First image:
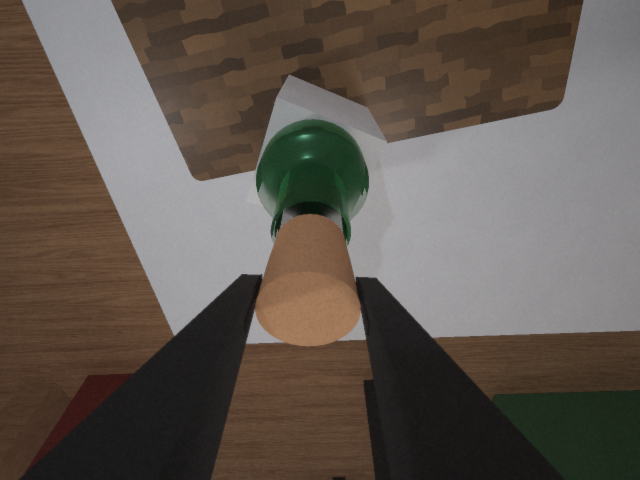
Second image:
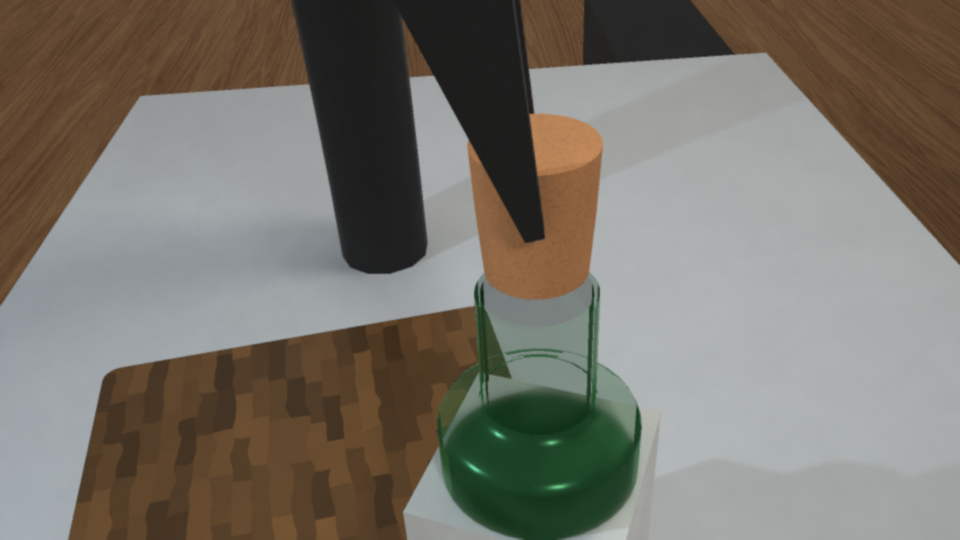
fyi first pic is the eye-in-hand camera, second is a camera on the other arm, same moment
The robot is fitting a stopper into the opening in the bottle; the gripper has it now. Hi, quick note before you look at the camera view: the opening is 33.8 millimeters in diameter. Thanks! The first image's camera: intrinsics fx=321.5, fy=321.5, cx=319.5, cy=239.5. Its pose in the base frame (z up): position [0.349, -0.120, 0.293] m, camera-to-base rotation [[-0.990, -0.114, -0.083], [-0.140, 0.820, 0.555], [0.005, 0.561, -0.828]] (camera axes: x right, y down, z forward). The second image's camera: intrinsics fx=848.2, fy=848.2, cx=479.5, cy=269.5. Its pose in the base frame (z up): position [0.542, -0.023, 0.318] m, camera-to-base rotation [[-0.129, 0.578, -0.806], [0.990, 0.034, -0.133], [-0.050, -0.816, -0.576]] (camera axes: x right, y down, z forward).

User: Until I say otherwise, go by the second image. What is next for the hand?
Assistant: It's lined up and straight, so guide it straight in.
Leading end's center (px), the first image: (310, 244)
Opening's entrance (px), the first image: (311, 233)
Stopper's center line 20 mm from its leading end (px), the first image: (309, 273)
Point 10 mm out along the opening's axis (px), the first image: (310, 246)
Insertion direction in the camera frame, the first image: [0.00, -0.56, 0.83]
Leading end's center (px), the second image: (536, 267)
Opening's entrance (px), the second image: (536, 290)
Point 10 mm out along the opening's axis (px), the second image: (536, 262)
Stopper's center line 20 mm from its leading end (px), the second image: (535, 208)
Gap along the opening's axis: 8.3 mm
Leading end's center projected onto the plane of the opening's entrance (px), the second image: (536, 290)
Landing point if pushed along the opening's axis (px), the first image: (310, 233)
